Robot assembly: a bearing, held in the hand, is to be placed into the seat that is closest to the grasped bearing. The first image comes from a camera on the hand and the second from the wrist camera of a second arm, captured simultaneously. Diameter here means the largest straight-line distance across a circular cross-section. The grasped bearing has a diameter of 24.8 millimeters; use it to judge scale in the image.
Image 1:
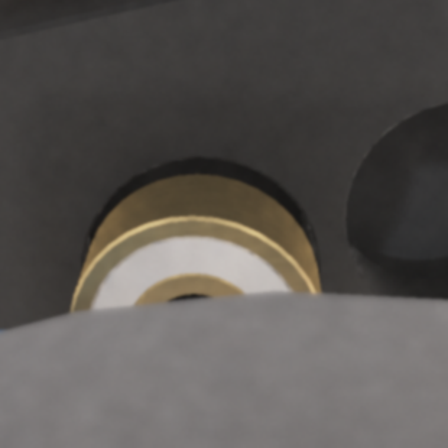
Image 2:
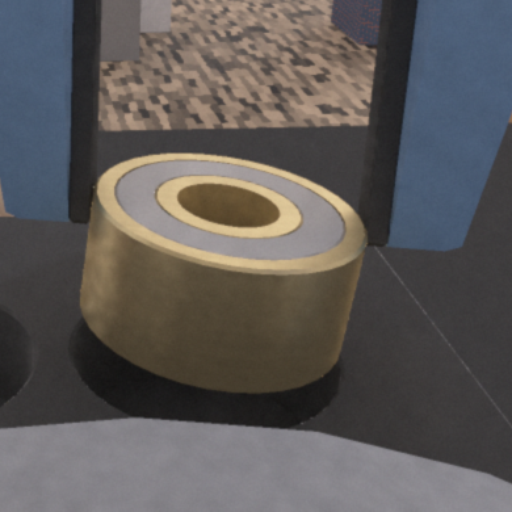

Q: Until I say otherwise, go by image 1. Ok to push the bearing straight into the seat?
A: Not yet. Swing the bearing's tail end 5.5° right, pivoting on its leading end. Then slide it straight in.

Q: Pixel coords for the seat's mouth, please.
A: (200, 270)

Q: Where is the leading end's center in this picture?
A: (200, 284)

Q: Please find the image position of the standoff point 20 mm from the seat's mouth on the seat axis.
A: (212, 364)

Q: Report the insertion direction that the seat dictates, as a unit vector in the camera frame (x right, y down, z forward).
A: [0.02, -0.22, 0.98]

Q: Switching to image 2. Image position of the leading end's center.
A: (208, 314)

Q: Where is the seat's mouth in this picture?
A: (203, 351)

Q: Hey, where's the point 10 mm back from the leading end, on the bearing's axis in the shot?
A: (225, 221)

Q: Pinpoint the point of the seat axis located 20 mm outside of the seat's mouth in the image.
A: (216, 161)

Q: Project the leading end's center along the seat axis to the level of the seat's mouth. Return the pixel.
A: (205, 353)

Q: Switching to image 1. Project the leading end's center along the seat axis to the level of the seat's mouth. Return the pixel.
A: (198, 267)
